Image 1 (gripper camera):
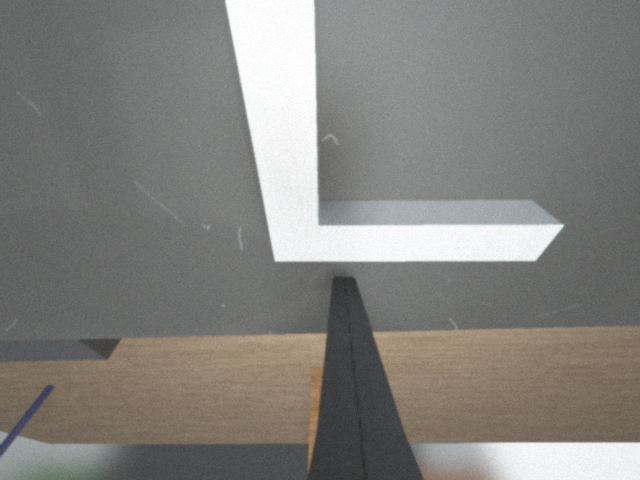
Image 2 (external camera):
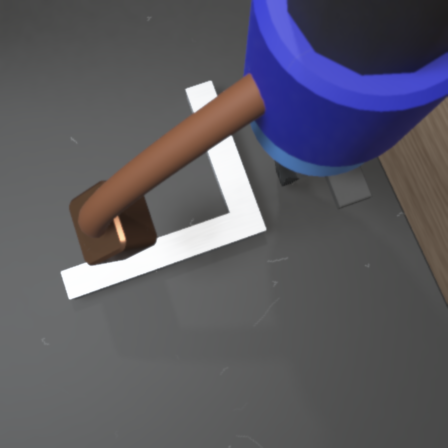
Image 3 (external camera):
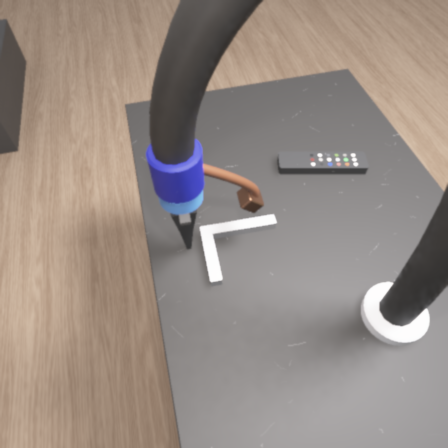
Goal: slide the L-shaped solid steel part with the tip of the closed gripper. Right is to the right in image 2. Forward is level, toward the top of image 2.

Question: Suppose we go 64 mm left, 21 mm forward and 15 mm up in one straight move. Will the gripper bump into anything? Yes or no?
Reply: Yes
